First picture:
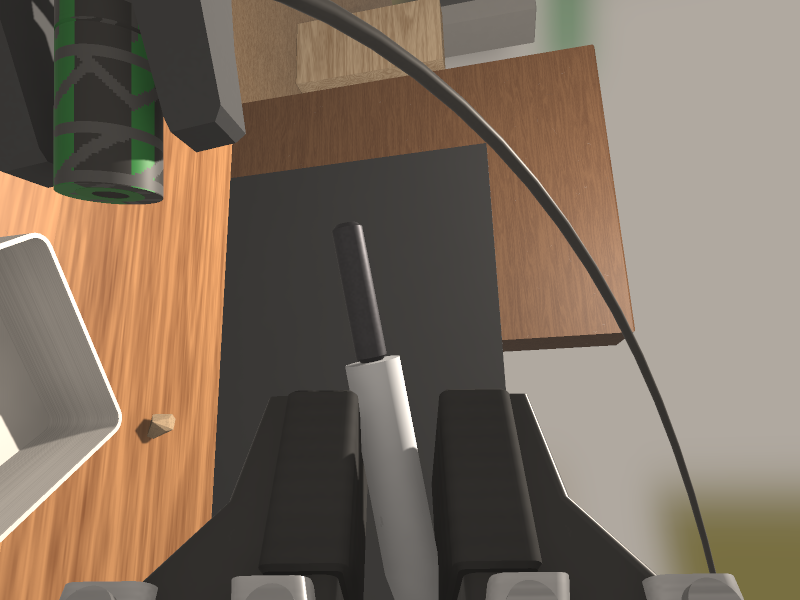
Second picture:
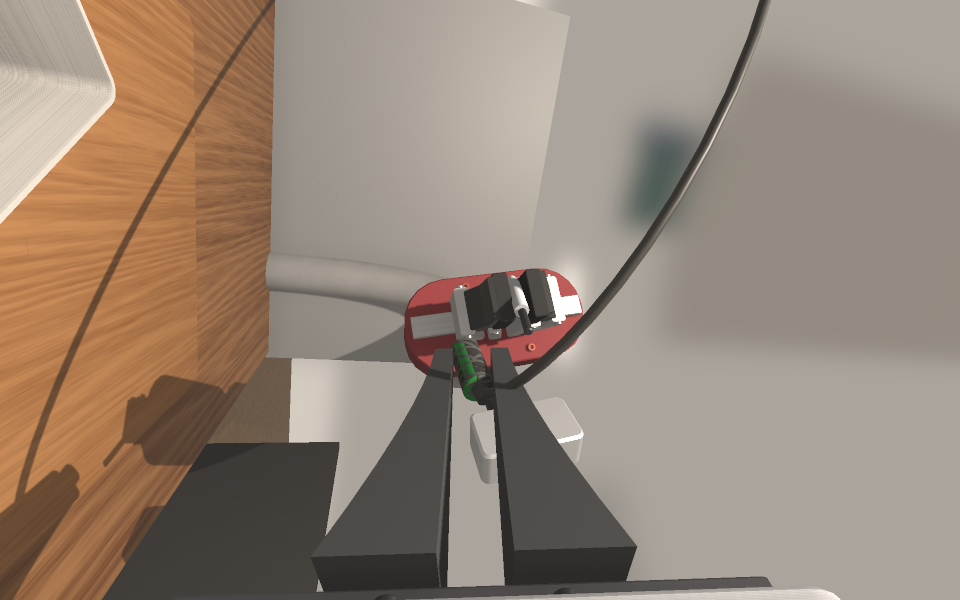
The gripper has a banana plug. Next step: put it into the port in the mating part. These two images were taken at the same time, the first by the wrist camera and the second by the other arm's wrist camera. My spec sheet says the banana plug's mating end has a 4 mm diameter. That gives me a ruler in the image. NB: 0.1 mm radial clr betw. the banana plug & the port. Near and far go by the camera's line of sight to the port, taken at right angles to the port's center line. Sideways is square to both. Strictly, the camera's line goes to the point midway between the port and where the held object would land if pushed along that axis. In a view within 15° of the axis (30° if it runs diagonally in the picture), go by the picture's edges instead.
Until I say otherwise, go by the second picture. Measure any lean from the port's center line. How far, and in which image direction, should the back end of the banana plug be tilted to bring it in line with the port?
10° to the left
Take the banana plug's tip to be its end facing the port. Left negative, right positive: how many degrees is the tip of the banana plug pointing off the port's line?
-10°
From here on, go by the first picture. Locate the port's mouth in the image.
(110, 194)
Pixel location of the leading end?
(346, 224)
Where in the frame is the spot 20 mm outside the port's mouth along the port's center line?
(110, 351)
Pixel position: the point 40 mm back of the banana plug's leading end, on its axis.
(404, 529)
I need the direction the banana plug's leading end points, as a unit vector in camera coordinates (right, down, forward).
[-0.19, -0.98, 0.02]
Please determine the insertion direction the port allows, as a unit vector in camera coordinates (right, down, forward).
[-0.01, -1.00, 0.02]
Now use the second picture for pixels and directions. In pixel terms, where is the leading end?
(528, 332)
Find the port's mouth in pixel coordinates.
(464, 349)
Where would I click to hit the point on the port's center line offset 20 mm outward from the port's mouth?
(454, 324)
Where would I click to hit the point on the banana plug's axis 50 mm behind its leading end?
(512, 280)
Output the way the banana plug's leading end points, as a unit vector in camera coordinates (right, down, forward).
[0.08, 0.49, -0.87]
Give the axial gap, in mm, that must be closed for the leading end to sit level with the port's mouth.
3.9 mm
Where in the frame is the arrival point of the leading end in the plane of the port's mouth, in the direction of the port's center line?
(532, 337)
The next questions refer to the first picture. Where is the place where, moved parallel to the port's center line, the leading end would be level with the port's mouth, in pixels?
(345, 194)
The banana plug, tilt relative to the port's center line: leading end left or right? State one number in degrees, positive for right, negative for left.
-10
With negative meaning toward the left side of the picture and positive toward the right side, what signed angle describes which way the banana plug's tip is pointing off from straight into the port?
-10°
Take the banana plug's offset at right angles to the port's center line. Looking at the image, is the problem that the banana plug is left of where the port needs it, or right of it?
It's right of it.
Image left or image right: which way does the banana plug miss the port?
Image right
